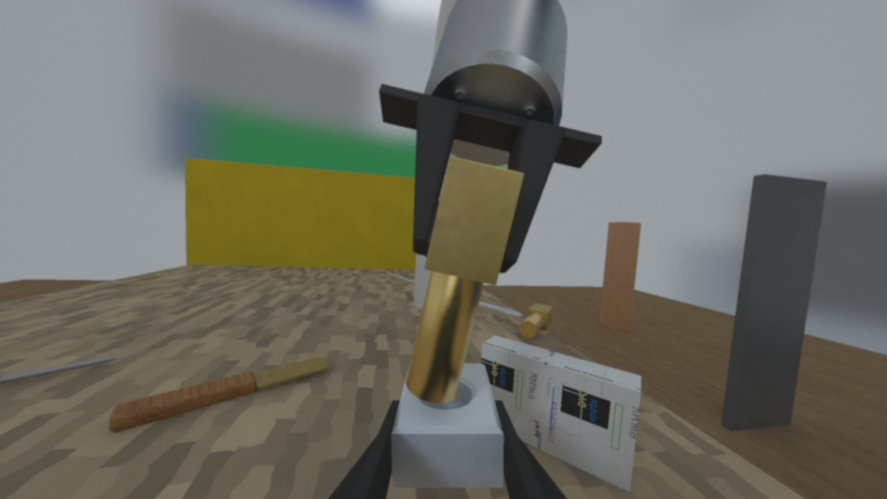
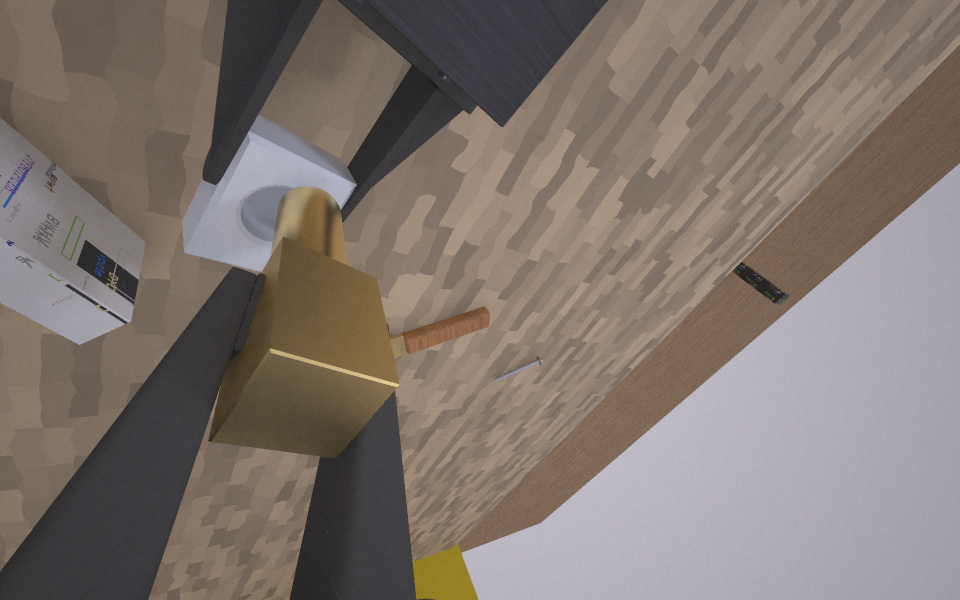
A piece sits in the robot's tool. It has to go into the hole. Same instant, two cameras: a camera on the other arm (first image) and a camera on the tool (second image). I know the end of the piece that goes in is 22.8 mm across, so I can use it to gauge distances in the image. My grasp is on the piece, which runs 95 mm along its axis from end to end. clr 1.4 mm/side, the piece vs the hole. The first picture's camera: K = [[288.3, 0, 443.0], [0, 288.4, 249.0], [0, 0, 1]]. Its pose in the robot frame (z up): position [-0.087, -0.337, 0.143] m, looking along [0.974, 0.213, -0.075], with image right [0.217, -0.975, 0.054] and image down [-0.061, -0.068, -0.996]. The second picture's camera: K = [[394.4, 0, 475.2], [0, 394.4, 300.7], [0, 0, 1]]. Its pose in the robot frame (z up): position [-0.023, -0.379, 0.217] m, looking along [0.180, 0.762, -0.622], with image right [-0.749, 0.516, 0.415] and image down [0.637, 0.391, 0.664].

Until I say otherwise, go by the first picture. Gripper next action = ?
Tilt the piece's back end 13.2° left, pivoting on its tip. Move the piece 7 mm right and 10 mm farther from the camera. Then guide it straight in.
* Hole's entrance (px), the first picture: (445, 390)
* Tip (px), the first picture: (431, 386)
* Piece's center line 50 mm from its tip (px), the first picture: (457, 276)
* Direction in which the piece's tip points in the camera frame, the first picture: [-0.22, 0.97, 0.09]
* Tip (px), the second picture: (310, 214)
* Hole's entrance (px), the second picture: (278, 218)
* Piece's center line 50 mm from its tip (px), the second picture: (309, 289)
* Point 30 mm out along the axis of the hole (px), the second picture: (292, 265)
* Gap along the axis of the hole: 8 mm
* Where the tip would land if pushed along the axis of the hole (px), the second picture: (306, 203)
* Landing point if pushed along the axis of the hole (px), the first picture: (431, 403)
